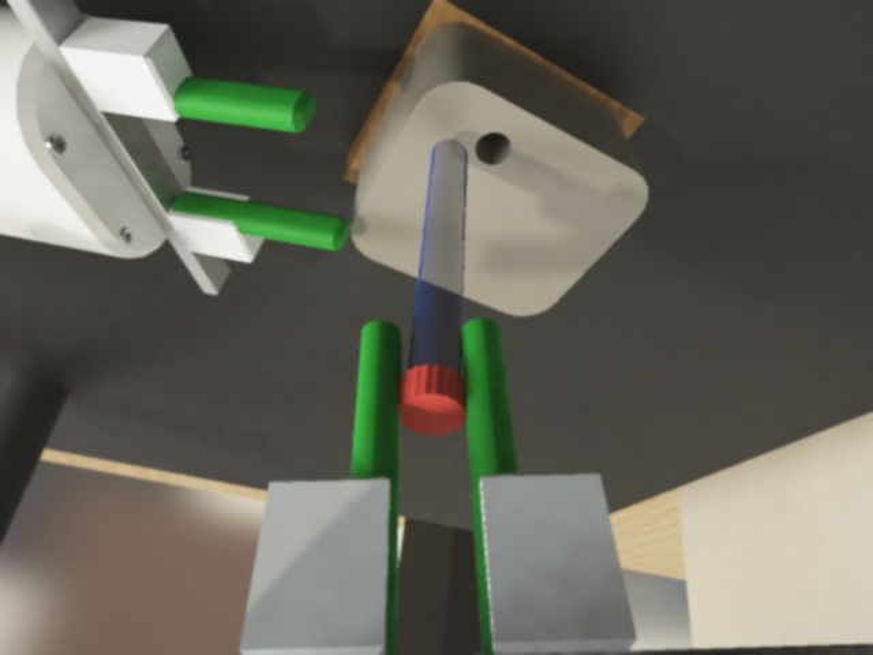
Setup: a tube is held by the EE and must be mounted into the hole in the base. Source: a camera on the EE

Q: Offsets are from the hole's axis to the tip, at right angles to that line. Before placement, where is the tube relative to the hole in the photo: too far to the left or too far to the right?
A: It's too far to the left.

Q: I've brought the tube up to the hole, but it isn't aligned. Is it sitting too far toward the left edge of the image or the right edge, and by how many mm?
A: The left edge, 12 mm

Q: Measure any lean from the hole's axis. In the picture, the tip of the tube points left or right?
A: right

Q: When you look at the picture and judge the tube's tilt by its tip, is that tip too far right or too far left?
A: The tip is too far right.

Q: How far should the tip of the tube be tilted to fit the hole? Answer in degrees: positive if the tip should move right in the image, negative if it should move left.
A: -3°

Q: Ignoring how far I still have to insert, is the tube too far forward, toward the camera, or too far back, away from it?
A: It's too far forward.
